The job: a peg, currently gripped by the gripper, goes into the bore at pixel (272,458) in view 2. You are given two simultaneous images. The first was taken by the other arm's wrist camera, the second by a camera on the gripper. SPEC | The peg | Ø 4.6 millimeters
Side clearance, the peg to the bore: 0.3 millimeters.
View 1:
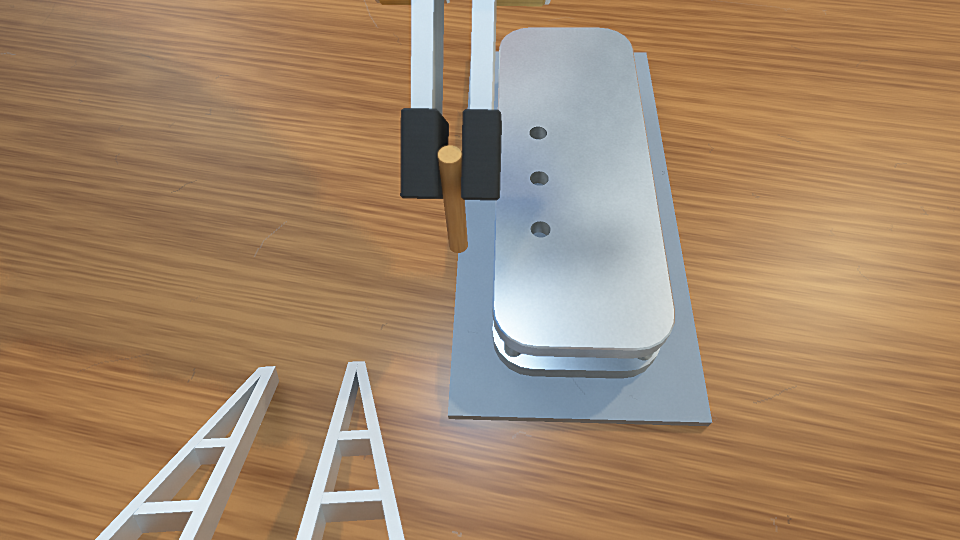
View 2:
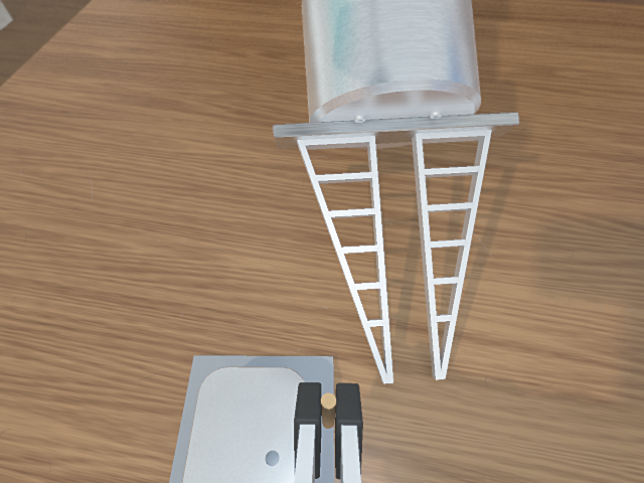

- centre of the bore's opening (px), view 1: (540, 229)
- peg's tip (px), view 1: (458, 245)
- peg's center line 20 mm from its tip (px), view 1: (453, 192)
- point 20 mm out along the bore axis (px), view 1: (546, 179)
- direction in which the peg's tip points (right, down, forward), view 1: [0.02, 0.53, 0.85]
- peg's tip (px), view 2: (328, 422)
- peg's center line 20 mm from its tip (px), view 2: (328, 409)
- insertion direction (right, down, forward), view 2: [0.01, 0.57, 0.82]
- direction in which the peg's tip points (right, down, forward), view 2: [0.01, 0.57, 0.82]
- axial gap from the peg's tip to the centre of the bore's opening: 8 mm
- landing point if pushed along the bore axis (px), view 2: (328, 426)
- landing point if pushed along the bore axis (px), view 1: (460, 263)
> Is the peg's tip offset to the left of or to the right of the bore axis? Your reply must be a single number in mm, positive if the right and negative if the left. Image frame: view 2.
21
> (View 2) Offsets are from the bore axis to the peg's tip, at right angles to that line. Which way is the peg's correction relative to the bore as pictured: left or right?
Left
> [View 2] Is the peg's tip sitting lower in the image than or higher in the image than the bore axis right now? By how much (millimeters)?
11 mm higher
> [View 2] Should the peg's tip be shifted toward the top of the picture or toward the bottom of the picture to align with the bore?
down
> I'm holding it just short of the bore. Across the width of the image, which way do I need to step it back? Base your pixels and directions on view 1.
To the right.
